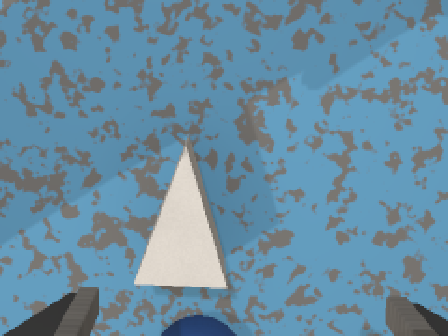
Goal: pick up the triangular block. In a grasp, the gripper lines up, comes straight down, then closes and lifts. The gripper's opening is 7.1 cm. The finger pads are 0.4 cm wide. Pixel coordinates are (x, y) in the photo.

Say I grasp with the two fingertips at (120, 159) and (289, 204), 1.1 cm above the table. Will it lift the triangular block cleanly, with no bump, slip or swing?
Yes
